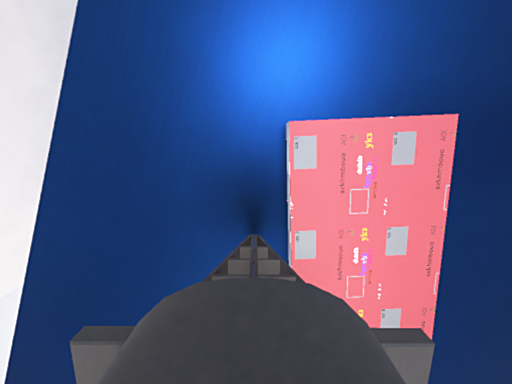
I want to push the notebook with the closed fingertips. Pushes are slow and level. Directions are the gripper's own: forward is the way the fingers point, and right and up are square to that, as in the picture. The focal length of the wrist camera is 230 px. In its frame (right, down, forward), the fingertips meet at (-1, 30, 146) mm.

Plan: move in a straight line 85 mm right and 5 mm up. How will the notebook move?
It slides along with almost no turn.

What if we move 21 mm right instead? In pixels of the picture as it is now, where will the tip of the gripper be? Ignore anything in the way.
(286, 239)

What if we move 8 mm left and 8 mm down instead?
(241, 251)
